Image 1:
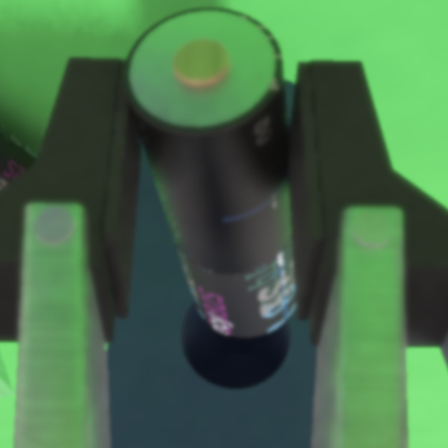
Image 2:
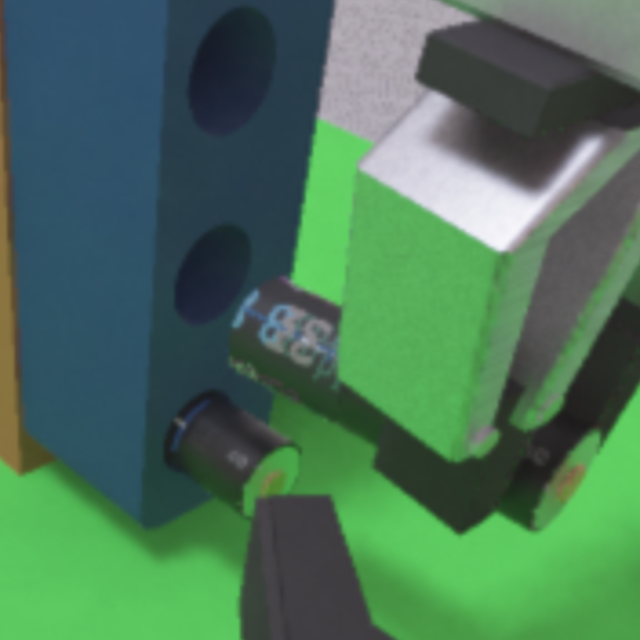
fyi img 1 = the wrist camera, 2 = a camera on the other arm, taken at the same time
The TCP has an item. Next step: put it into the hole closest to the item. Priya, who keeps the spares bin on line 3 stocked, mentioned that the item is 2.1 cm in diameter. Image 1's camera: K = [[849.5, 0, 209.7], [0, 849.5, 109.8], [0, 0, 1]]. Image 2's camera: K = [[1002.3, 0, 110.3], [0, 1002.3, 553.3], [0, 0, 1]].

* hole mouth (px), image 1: (235, 334)
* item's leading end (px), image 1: (246, 285)
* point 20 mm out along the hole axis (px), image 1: (233, 296)
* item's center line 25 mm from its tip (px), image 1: (234, 226)
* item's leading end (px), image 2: (260, 325)
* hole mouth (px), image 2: (213, 275)
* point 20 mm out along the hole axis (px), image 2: (279, 312)
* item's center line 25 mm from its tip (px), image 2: (357, 374)
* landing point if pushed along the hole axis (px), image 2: (203, 292)
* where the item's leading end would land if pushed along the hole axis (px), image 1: (247, 319)
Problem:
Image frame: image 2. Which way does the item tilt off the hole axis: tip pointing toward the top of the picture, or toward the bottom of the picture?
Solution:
down
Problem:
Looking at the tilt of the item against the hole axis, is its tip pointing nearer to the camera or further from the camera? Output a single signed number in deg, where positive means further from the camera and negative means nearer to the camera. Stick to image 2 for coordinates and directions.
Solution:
-3
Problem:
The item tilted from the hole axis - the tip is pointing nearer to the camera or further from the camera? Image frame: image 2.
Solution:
nearer
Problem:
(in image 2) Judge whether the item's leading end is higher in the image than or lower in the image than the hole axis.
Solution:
lower
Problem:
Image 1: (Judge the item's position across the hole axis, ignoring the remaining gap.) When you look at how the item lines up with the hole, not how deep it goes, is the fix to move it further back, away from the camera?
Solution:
No
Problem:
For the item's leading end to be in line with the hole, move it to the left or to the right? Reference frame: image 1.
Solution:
left
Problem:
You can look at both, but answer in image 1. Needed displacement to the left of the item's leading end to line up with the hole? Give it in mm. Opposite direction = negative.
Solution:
2.5
